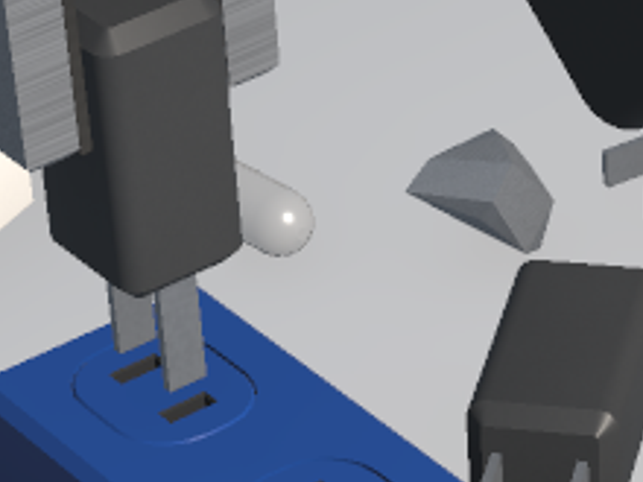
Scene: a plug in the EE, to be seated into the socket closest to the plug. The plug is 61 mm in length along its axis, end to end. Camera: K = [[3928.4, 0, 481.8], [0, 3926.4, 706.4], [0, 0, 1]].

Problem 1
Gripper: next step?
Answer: It's lined up and straight, so guide it straight in.
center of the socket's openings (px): (162, 387)
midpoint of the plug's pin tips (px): (160, 364)
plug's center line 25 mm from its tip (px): (143, 216)
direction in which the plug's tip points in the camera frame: [0.04, 0.77, 0.64]
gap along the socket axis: 0.0040 m
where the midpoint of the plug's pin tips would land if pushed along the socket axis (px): (163, 387)
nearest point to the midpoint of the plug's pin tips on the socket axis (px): (160, 364)
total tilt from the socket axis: 0.1°
